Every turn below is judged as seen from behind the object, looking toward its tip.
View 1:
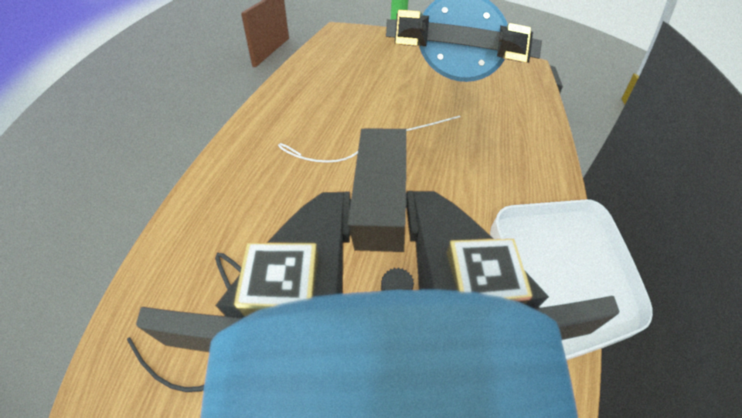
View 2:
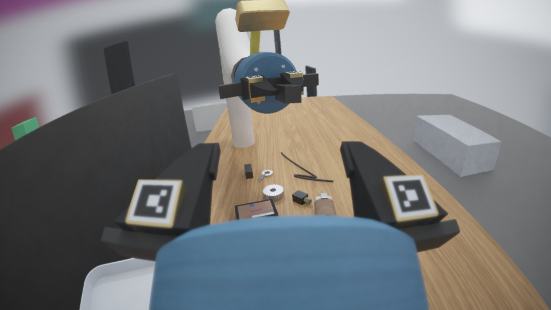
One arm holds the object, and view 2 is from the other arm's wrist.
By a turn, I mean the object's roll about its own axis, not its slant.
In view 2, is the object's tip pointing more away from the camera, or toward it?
Toward
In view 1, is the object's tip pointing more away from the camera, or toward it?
Away
